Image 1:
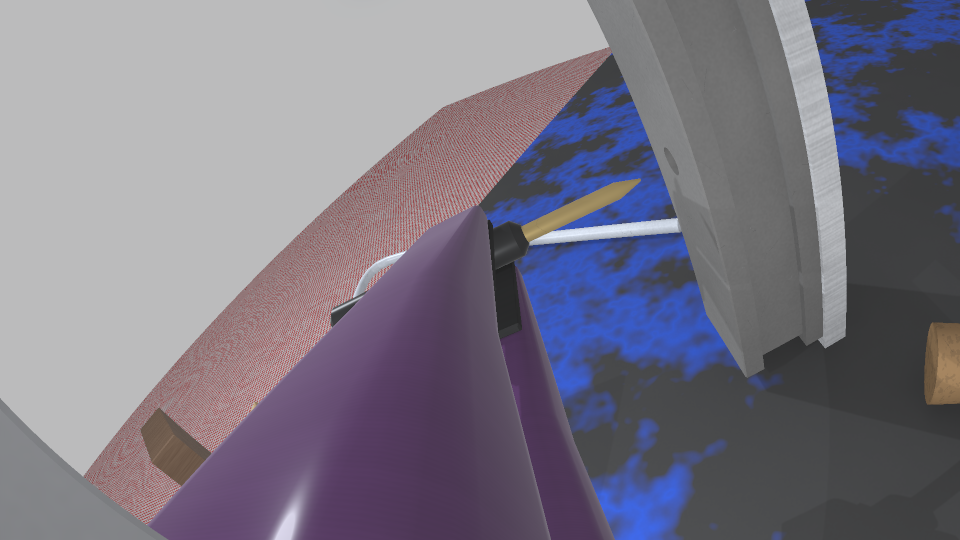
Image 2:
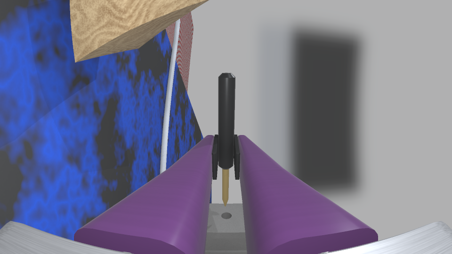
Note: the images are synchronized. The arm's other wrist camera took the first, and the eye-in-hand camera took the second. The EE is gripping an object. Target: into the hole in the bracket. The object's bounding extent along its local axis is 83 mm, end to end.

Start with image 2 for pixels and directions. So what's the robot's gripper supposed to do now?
It's lined up and straight, so guide it straight in.

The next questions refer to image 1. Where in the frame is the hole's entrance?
(671, 161)

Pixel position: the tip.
(640, 179)

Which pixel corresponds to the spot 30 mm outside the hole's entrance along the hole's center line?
(552, 219)

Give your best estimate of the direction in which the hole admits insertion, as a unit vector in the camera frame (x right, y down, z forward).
[0.87, -0.42, -0.23]

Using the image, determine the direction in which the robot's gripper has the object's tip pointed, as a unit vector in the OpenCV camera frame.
[0.88, -0.42, -0.23]

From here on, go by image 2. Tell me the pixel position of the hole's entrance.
(226, 215)

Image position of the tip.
(225, 206)

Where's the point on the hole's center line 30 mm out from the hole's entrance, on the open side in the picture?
(226, 178)

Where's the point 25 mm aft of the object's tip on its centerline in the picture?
(225, 173)

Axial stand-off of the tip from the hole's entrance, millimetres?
8.2 mm

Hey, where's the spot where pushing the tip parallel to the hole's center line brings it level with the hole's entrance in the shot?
(225, 215)

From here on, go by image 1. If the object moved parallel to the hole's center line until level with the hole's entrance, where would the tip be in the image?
(672, 164)
